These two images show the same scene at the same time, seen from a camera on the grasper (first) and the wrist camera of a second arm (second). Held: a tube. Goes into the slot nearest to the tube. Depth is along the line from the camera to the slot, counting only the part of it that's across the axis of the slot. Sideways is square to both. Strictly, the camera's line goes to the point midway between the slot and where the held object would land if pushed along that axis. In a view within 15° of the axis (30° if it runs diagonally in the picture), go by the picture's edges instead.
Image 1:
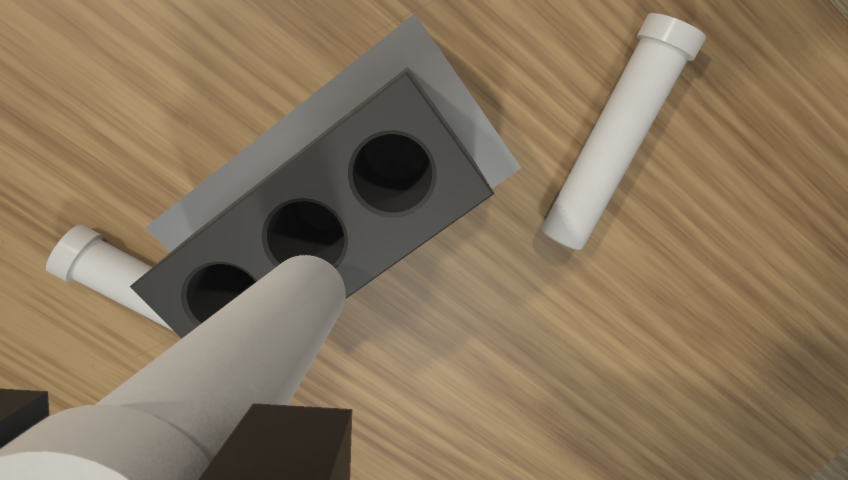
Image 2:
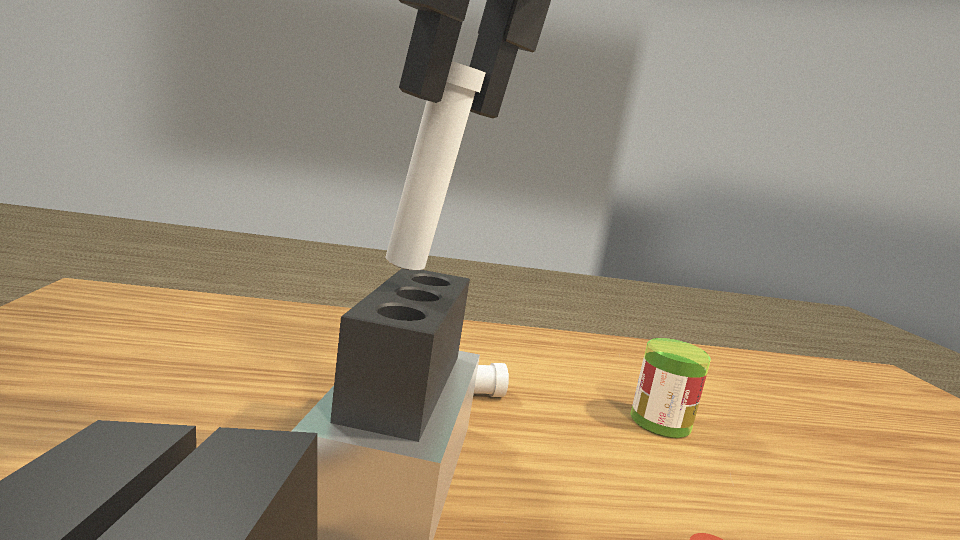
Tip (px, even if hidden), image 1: (307, 292)
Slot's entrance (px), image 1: (305, 239)
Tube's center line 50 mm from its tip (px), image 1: (255, 352)
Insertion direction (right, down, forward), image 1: [-0.02, -0.31, 0.95]
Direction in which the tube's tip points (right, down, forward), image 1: [0.02, -0.17, 0.99]
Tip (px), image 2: (405, 263)
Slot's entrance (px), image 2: (418, 293)
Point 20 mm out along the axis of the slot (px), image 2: (422, 260)
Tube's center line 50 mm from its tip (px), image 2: (427, 182)
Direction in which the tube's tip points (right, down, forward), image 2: [-0.29, 0.91, 0.29]
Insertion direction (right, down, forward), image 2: [-0.15, 0.96, 0.23]
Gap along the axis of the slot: 15.5 mm
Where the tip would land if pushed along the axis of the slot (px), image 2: (401, 288)
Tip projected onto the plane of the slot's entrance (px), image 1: (315, 273)
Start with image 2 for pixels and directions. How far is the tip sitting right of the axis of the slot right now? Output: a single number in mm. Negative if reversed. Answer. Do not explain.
-9.9
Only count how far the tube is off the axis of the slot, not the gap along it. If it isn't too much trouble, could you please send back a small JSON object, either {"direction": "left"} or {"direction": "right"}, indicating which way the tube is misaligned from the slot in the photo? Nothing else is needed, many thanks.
{"direction": "left"}
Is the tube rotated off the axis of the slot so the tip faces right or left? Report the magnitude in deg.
Left, 8°
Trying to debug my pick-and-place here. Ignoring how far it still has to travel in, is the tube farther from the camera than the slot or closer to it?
Farther
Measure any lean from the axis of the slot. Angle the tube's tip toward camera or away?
toward
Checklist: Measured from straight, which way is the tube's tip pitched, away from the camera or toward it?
The tip is pitched 5° away from the camera.
